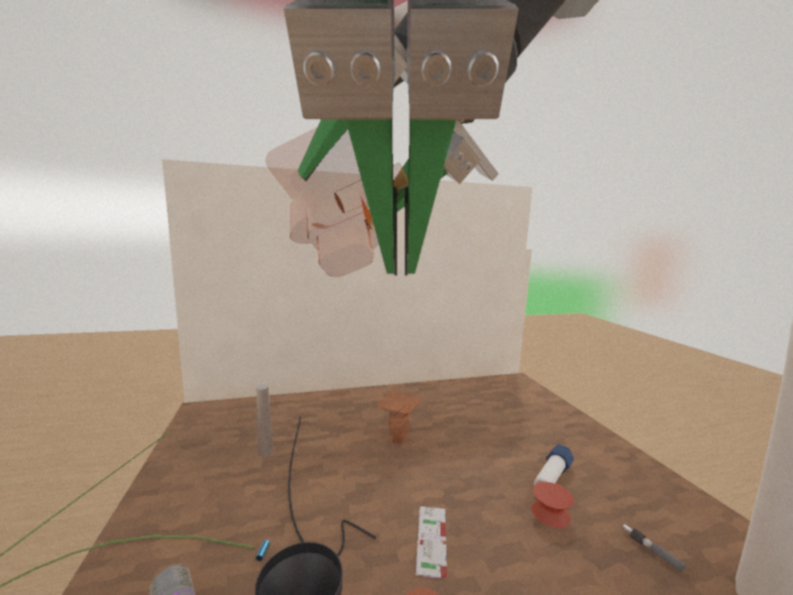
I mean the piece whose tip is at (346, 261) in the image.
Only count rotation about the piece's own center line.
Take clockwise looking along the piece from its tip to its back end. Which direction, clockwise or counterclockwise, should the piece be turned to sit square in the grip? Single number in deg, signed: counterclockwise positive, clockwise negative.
20

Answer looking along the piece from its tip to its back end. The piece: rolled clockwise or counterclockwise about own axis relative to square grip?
clockwise

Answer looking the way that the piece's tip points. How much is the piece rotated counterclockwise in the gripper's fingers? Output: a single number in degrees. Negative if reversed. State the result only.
20
